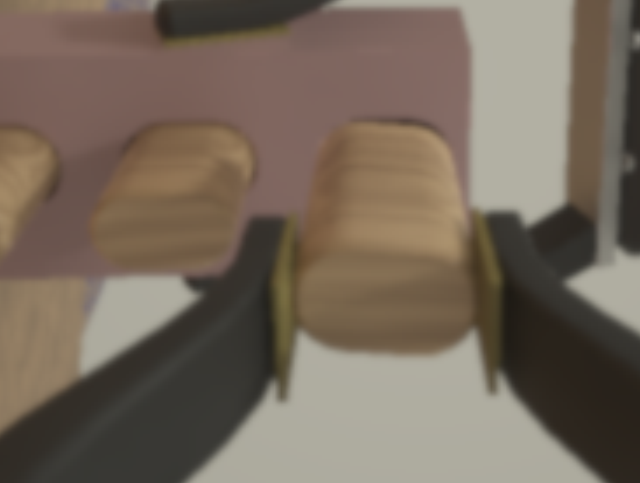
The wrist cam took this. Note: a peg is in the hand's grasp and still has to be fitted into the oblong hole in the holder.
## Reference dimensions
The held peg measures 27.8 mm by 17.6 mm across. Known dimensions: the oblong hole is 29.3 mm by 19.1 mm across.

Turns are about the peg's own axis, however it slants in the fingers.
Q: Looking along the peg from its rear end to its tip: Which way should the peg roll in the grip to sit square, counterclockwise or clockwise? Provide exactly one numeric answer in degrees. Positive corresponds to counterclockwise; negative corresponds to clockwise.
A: +6
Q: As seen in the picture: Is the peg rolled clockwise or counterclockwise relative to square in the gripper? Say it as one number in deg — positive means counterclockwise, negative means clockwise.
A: -6
